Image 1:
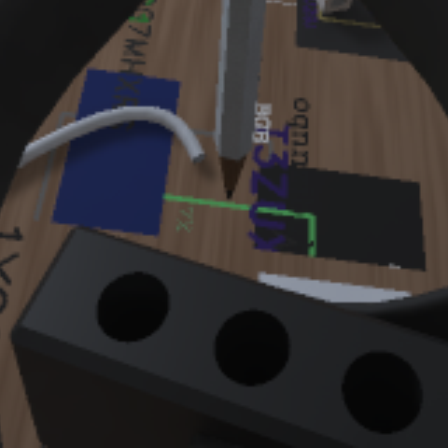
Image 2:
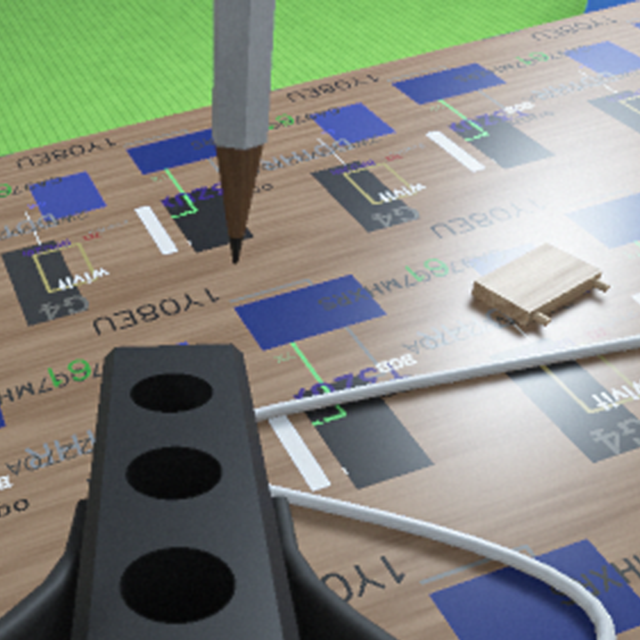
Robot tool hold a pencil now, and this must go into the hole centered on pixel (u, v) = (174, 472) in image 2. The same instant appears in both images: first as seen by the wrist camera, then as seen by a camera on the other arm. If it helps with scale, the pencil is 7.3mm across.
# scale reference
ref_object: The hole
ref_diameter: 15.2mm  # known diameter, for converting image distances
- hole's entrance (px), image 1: (252, 346)
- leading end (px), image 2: (235, 263)
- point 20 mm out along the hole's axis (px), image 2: (170, 352)
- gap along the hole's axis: 29.8 mm
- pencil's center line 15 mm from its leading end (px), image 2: (239, 147)

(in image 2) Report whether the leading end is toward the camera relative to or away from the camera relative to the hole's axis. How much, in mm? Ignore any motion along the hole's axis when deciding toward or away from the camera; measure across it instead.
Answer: 7.4 mm away
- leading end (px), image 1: (229, 198)
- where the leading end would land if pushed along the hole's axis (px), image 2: (231, 446)
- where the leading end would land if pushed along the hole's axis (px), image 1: (236, 293)

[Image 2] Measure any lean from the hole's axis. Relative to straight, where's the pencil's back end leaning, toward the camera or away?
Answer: It's leaning toward the camera.

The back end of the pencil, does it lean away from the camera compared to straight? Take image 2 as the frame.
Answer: No
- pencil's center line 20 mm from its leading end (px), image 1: (234, 129)

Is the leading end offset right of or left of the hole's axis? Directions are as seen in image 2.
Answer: right
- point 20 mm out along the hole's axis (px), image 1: (247, 284)
